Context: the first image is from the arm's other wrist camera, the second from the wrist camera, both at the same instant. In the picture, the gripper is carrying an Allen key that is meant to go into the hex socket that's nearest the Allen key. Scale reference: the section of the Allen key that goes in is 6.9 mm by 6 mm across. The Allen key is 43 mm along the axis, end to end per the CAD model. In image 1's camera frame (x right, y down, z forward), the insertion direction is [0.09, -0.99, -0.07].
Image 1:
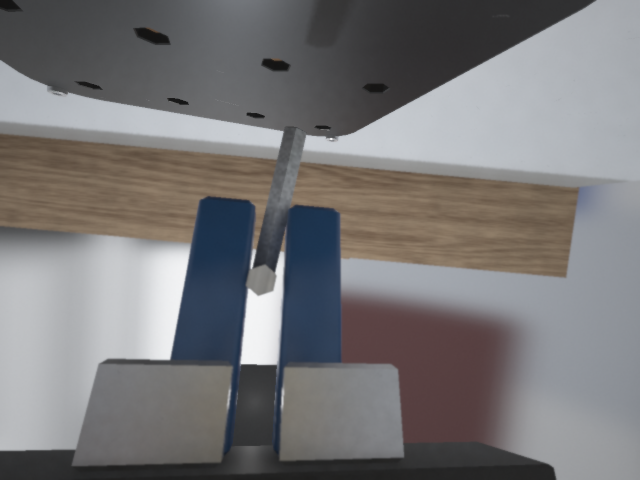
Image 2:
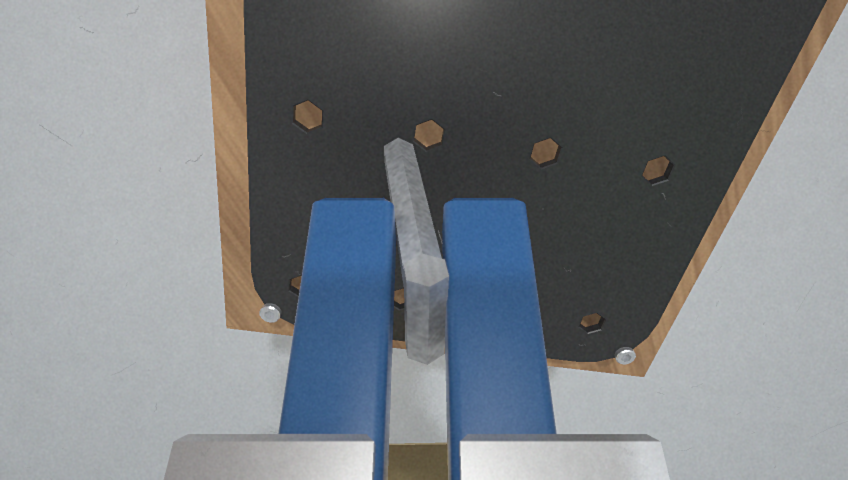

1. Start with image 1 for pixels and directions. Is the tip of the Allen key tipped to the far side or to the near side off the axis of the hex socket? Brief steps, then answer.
If it were straight, the Allen key would be seen about 76° from end-on
It's seen about 67° from end-on
Its tail end leans 76 - 67 = 9° to the near side, so its tip points to the far side
So: far side
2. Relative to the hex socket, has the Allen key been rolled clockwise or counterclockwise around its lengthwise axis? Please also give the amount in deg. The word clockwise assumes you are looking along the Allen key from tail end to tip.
counterclockwise, 9°
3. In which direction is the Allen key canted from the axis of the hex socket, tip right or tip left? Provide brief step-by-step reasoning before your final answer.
Tip at [295, 131]
30 mm back along its center line: [270, 239]
If it were straight, that would be at [286, 241]
The difference has a component of 15.6 px left
At about 3.77 px/mm, that's 15.6 / 3.77 = 4.1 mm
Its tail end leans asin(4.1 / 30) = 8° that way, so its tip points right
So: right
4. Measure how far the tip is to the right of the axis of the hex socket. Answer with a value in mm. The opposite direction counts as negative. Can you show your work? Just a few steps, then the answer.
Tip at [295, 131], hex socket at [275, 65]
Gap along the axis ≈ 15.4 mm
Pushed straight in, it lands at [300, 72]
Its miss has a component of 25.1 px right
Scale that way ≈ 3.87 px/mm
Offset = 25.1 / 3.87 = 6.5 mm
So: 6.5
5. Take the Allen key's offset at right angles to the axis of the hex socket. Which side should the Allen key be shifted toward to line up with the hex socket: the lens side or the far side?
the lens side
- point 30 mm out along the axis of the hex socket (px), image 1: [266, 182]
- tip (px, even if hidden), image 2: [398, 151]
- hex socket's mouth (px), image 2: [428, 135]
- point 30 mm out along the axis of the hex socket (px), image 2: [430, 189]
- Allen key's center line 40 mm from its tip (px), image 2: [425, 287]
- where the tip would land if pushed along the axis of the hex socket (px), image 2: [401, 128]
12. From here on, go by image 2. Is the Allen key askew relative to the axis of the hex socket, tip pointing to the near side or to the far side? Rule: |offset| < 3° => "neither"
near side
